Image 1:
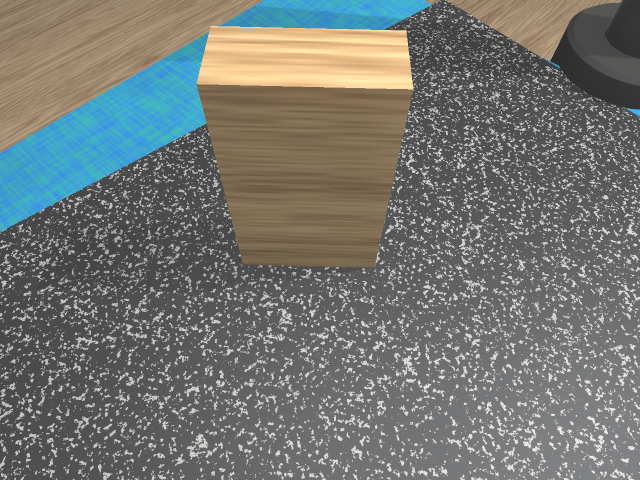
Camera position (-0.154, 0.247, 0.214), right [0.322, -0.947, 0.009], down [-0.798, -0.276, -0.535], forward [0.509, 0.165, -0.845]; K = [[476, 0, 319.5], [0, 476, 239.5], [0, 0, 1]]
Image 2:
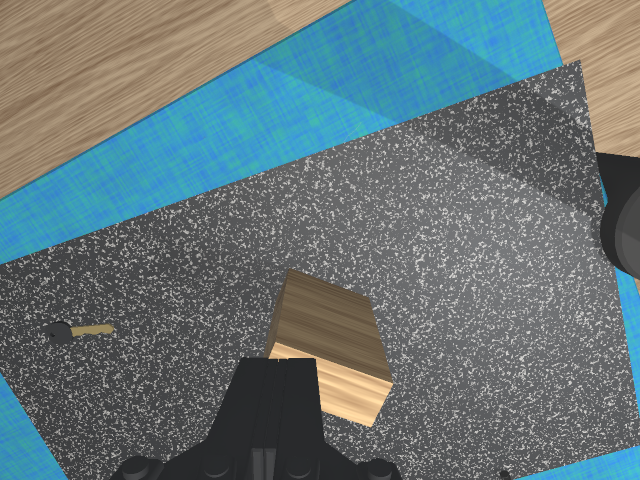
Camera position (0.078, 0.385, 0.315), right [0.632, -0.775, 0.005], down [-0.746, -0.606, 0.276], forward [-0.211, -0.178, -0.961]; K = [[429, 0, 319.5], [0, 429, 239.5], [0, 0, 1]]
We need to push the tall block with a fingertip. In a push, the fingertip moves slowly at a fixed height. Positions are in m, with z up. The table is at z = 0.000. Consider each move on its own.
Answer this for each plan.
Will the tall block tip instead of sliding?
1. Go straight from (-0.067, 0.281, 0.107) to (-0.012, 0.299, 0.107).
Yes.
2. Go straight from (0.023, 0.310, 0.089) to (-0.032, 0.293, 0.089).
Yes.
